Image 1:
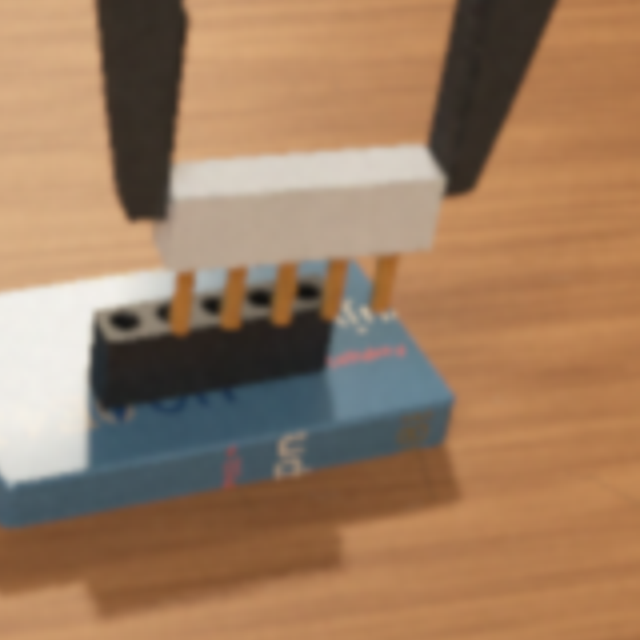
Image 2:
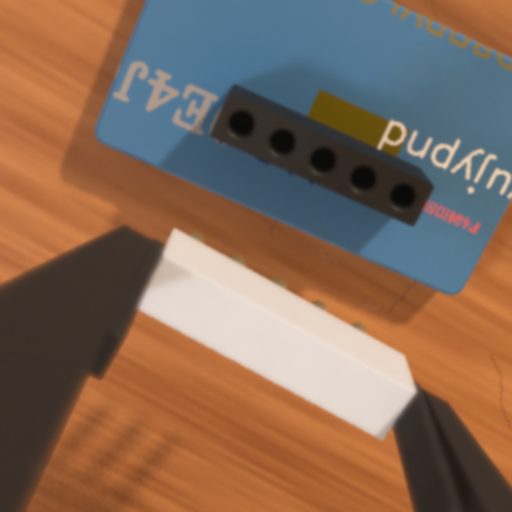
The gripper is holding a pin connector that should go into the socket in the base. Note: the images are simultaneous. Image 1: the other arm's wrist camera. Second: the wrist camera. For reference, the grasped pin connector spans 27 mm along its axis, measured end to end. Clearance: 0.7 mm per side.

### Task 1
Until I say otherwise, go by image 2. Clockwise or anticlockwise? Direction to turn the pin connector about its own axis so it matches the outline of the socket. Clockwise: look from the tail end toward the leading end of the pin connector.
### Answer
anticlockwise
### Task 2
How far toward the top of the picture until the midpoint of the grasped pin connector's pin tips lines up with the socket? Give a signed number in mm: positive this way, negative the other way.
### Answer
19
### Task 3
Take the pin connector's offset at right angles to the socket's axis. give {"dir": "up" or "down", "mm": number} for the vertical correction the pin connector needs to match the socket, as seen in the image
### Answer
{"dir": "up", "mm": 19}
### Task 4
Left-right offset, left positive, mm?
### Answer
8 mm
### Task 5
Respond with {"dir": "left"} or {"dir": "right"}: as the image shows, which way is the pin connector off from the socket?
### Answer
{"dir": "left"}
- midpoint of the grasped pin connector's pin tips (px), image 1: (280, 317)
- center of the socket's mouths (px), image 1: (216, 305)
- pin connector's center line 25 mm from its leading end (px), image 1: (301, 181)
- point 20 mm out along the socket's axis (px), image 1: (230, 205)
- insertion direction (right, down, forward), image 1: [-0.09, 0.79, 0.61]
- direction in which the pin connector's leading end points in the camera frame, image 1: [-0.09, 0.79, 0.61]
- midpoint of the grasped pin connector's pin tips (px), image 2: (277, 286)
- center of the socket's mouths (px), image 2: (323, 161)
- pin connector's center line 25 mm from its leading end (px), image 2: (276, 344)
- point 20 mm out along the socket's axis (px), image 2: (329, 185)
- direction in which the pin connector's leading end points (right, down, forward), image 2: [0.00, -0.26, 0.97]
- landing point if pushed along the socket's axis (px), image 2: (277, 263)
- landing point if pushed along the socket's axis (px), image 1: (269, 384)
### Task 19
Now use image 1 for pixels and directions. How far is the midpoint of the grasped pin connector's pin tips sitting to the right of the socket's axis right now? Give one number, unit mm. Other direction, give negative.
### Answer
10
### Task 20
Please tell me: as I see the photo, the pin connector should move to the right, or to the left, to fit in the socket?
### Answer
To the left
